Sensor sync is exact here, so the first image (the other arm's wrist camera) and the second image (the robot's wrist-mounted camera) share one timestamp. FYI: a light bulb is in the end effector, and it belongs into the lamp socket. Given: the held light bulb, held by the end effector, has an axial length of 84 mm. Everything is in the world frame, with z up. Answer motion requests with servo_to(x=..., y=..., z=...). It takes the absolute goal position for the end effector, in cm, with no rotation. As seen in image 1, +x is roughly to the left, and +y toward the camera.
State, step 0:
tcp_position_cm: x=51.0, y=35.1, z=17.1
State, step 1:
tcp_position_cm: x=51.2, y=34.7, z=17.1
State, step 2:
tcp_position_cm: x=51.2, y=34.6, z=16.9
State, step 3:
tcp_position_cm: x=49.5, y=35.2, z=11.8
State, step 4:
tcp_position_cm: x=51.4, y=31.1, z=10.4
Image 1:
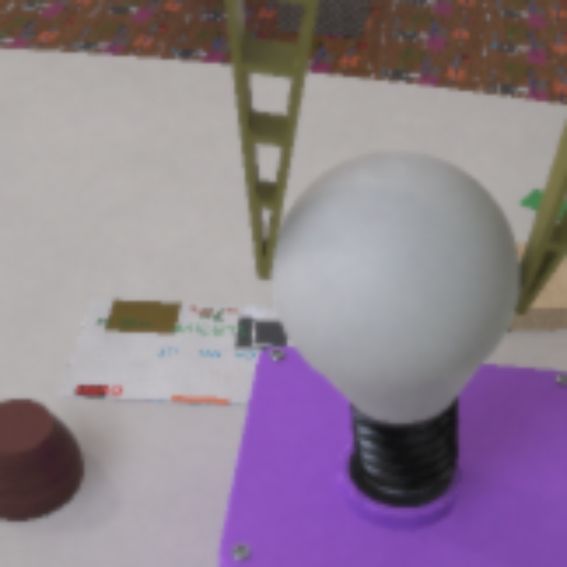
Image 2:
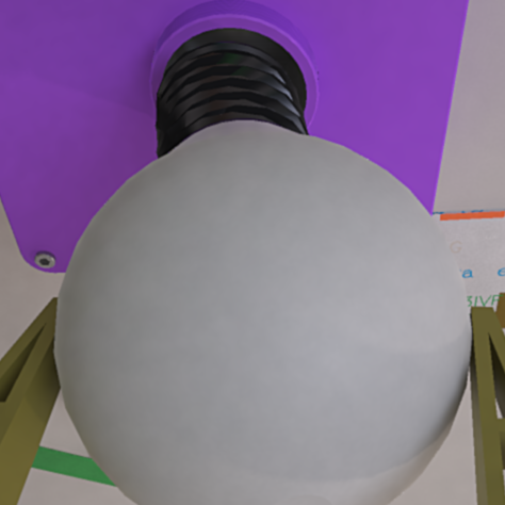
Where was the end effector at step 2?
x=51.2, y=34.6, z=16.9

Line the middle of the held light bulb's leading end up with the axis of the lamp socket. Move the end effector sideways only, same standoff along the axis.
servo_to(x=51.5, y=31.1, z=10.4)

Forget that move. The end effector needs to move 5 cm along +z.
servo_to(x=51.4, y=31.1, z=15.4)
